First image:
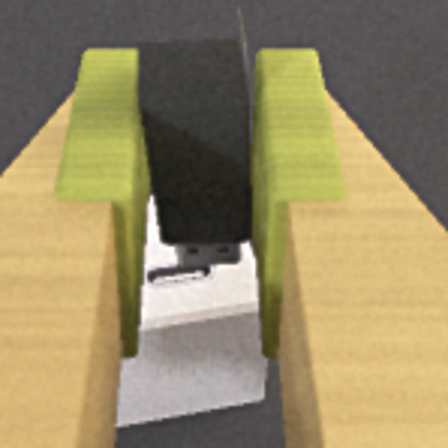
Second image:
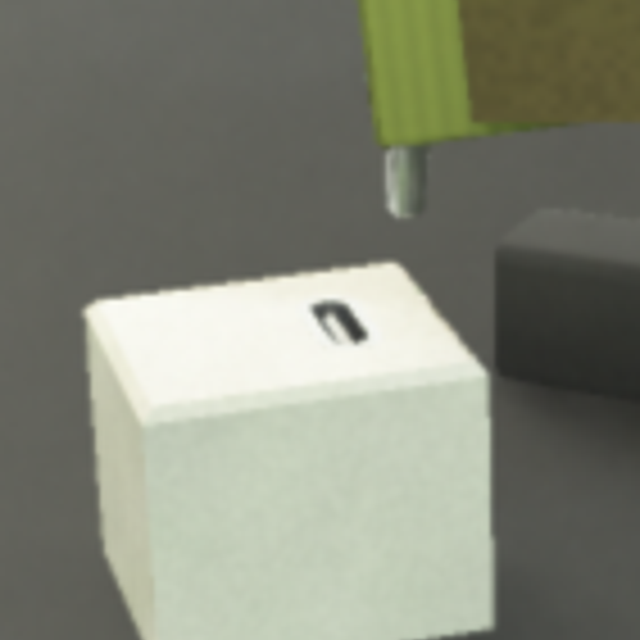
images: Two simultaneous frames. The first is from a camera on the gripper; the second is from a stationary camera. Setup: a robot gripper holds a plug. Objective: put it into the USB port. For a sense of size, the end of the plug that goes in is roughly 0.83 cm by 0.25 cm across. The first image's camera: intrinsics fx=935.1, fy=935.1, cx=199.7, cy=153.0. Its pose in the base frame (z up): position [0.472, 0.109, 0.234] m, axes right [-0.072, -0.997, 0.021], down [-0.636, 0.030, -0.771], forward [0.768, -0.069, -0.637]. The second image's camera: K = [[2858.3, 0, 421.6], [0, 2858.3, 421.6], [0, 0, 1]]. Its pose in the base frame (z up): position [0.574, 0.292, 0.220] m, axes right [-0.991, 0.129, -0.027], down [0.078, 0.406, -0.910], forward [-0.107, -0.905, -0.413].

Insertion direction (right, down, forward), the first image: [-0.02, 0.77, 0.64]
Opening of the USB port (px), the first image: [178, 273]
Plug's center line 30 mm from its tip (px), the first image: [193, 80]
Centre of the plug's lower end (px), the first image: [209, 258]
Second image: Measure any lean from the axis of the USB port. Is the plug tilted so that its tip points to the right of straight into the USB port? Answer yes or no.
no
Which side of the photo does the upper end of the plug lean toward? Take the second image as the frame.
The right.
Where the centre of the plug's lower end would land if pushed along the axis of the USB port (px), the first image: [207, 302]
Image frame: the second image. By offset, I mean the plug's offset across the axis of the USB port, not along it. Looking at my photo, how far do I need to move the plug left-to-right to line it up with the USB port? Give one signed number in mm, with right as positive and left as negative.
-5 mm
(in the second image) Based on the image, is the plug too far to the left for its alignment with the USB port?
No
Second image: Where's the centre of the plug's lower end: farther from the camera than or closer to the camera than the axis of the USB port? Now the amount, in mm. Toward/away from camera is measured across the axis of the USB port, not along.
Farther, 4 mm
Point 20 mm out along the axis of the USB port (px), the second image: [327, 52]
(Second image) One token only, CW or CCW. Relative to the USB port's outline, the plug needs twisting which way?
CCW
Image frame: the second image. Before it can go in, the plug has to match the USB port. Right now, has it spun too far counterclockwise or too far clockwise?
clockwise
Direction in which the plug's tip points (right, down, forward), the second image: [-0.11, 0.87, 0.48]
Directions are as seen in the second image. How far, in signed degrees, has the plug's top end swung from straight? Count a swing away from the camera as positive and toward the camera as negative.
-4.4°
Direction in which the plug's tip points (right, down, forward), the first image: [0.06, 0.68, 0.73]
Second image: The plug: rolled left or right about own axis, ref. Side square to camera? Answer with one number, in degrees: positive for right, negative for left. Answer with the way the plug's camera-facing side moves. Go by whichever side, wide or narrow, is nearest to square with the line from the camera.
5.5
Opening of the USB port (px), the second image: [339, 322]
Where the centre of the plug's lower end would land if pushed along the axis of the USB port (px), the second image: [406, 299]
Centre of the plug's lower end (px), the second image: [403, 194]
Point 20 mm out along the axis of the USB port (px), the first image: [179, 158]
